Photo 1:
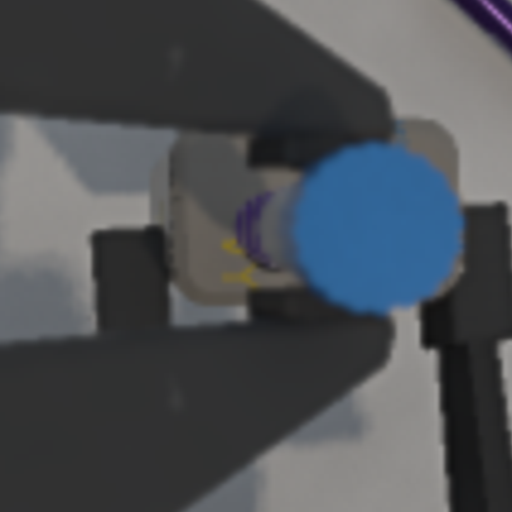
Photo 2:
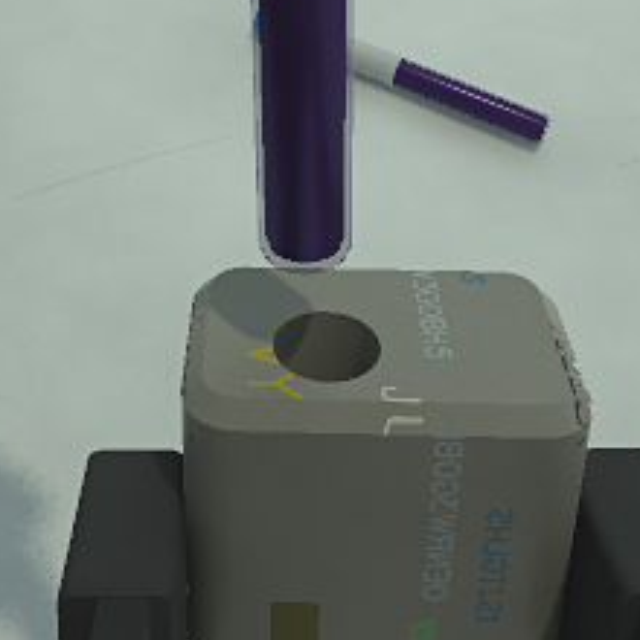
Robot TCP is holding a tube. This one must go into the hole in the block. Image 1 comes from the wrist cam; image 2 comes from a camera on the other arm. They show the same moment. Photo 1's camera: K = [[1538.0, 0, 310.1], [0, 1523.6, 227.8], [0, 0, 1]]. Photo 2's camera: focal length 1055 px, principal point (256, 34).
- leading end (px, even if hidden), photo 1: (269, 228)
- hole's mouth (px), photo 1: (278, 232)
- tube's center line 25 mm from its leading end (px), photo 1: (288, 228)
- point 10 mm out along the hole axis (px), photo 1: (288, 233)
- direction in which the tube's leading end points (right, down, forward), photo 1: [-0.10, 0.00, 0.99]
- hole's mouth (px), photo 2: (326, 345)
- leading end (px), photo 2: (305, 249)
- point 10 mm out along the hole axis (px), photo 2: (329, 255)
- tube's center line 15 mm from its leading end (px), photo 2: (303, 101)
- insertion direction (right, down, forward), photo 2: [0.00, 0.93, 0.38]
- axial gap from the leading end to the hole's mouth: 0.010 m
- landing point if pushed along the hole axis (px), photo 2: (302, 340)
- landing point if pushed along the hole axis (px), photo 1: (260, 228)
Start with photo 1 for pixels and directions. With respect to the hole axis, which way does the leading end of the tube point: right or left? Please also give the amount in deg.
2 degrees right
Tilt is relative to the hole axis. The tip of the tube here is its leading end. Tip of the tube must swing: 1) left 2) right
1
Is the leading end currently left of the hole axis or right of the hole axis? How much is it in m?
0.002 m left
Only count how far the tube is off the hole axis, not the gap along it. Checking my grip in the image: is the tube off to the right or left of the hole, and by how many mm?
Left, 2 mm
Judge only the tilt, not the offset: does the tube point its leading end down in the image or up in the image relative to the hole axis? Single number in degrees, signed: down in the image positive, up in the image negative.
0
